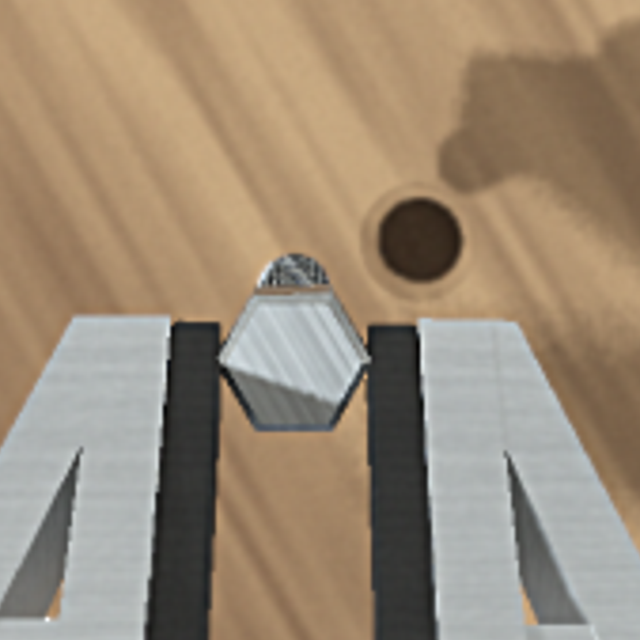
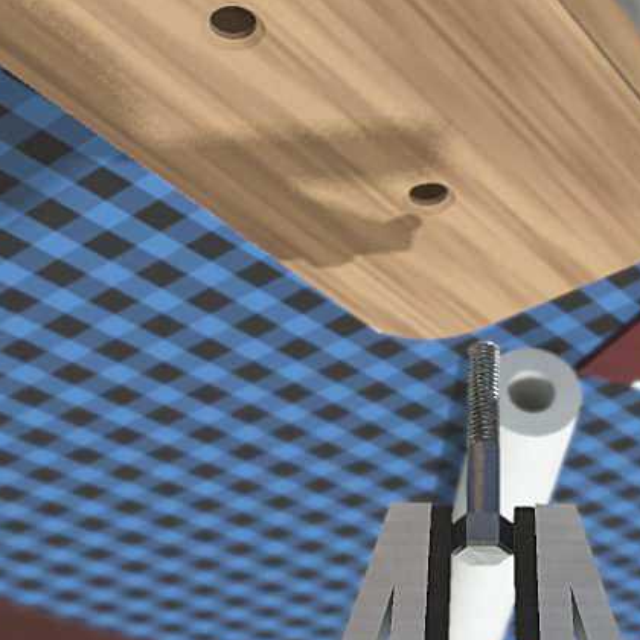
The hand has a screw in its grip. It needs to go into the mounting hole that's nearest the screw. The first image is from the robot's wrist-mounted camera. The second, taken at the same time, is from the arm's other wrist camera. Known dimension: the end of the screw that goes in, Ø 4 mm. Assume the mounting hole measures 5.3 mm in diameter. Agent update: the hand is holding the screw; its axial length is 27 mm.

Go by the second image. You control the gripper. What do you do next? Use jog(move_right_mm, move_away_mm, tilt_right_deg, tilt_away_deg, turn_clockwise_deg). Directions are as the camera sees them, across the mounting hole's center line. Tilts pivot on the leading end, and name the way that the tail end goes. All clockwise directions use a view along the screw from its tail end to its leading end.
jog(-4.8, 0.1, 7, 1, 0)
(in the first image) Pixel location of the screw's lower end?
[294, 289]
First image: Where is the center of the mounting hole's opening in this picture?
[418, 242]
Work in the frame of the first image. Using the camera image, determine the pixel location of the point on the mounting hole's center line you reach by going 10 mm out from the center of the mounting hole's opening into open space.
[404, 258]
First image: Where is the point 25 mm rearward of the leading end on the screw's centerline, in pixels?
[293, 357]
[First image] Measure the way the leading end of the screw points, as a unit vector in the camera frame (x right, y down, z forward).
[0.00, 0.04, 1.00]
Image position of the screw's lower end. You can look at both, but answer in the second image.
[484, 348]
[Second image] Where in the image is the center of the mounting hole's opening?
[428, 199]
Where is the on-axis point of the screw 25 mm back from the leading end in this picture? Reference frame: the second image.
[483, 539]
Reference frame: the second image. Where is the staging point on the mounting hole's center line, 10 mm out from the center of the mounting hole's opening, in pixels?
[435, 261]
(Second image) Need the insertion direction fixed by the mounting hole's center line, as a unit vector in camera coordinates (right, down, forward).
[-0.11, -0.80, 0.58]
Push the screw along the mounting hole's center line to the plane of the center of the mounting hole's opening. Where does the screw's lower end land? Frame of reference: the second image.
[464, 194]
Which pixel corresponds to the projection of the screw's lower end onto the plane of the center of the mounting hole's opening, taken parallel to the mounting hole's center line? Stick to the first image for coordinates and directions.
[340, 245]
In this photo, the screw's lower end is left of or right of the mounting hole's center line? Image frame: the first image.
Left
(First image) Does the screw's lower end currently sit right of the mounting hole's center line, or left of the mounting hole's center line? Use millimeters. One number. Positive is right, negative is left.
-4.7
